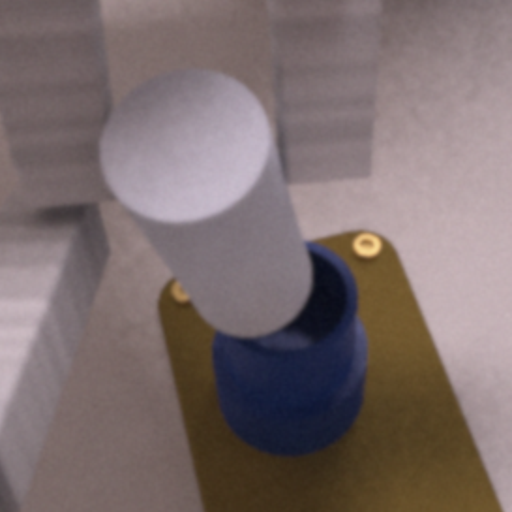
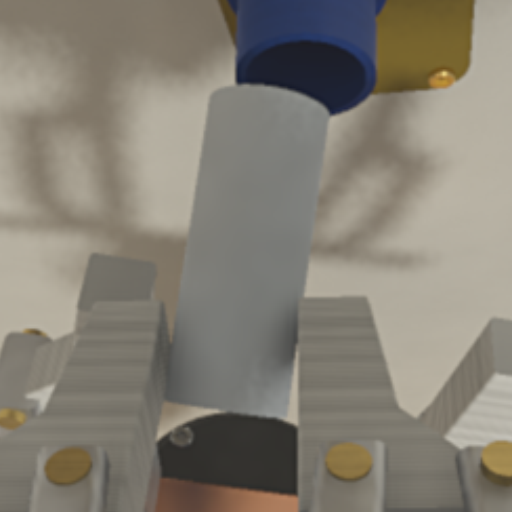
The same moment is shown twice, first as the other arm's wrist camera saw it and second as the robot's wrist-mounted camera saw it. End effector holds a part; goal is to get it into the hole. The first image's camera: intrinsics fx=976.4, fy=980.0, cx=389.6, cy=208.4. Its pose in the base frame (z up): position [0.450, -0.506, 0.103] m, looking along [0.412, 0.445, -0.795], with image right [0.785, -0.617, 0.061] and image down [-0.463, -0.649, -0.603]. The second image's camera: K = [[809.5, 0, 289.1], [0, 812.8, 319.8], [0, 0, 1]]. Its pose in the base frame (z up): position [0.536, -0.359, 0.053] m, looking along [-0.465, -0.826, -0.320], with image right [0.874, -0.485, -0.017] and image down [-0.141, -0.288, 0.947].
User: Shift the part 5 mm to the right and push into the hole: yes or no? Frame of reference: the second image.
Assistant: No. Tilt the part's rear end 7° to the right and 14° nearer to the camera, pivoting on its tip. Then make that move, and slide it straight in.
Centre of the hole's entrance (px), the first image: (288, 296)
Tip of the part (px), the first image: (251, 277)
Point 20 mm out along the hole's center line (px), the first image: (284, 210)
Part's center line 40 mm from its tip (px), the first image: (187, 148)
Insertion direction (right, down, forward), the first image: [-0.06, 0.60, 0.80]
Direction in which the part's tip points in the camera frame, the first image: [0.03, 0.38, 0.92]
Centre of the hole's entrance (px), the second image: (305, 79)
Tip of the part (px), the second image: (269, 108)
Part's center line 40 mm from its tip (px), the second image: (226, 399)
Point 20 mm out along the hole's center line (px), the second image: (304, 209)
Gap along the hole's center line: 5 mm
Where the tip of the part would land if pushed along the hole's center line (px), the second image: (270, 77)
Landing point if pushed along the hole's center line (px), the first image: (252, 297)
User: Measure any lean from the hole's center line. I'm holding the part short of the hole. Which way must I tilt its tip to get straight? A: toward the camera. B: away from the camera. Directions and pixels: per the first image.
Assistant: A
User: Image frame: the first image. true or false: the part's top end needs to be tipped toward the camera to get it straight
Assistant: false
